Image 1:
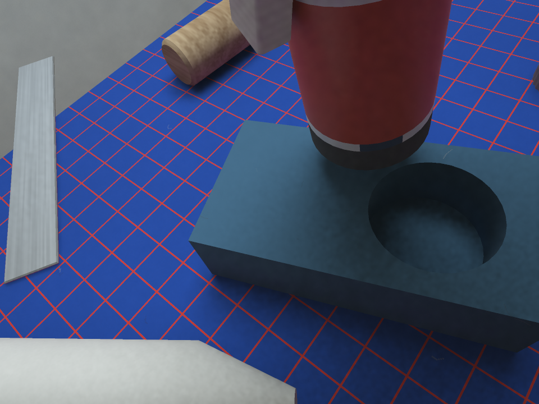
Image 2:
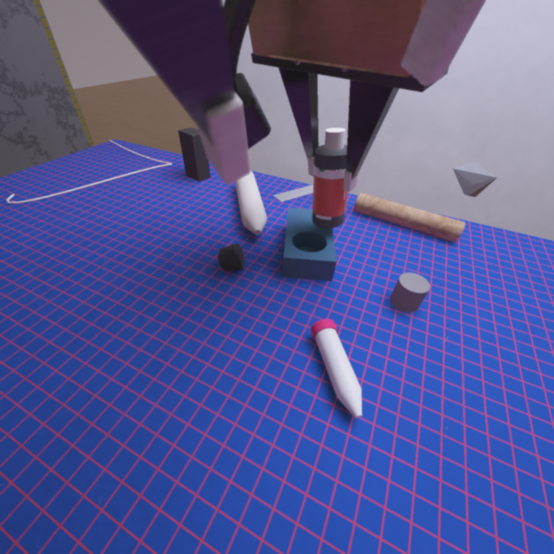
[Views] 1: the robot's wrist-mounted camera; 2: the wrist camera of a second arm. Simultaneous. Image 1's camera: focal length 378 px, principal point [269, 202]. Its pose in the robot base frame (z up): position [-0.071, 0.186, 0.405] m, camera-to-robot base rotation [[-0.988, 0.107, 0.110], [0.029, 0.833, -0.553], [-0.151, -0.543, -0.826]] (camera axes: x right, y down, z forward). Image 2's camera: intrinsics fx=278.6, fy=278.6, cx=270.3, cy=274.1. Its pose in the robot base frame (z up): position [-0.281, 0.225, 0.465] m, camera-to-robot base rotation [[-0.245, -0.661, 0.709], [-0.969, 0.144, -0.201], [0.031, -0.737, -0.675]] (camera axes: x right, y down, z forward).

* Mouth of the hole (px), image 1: [434, 212]
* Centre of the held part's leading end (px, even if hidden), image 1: [368, 126]
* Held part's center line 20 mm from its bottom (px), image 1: [365, 63]
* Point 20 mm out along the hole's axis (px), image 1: [456, 158]
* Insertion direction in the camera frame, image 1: [0.15, 0.54, 0.83]
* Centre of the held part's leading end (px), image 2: [327, 221]
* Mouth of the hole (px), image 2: [309, 241]
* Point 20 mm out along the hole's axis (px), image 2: [312, 221]
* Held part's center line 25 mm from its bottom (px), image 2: [330, 194]
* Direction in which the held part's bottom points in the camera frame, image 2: [0.05, 0.79, 0.61]
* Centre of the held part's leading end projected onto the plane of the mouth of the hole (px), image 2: [326, 230]
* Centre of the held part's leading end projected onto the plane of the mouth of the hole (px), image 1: [365, 152]
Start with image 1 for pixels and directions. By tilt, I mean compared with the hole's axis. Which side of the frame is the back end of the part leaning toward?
Left
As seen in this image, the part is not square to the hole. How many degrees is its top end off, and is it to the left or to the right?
4 degrees, to the left
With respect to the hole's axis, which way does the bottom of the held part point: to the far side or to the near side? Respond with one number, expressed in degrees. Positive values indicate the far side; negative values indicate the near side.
5
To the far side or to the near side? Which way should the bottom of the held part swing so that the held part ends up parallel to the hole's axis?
Near side
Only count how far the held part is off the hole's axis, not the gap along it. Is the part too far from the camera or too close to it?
Too far from the camera, by 14.8 mm.
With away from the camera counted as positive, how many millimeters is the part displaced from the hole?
14.8 mm
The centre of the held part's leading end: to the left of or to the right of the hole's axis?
Left
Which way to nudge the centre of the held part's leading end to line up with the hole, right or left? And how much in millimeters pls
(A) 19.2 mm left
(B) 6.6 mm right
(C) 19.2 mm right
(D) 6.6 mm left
C
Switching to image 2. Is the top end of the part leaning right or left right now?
Left
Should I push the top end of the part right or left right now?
Right
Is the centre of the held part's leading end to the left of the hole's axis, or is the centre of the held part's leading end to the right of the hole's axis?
Right
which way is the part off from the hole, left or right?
right
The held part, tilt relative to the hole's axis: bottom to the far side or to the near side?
Near side
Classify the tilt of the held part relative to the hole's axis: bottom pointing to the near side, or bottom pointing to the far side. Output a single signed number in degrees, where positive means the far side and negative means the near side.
-4
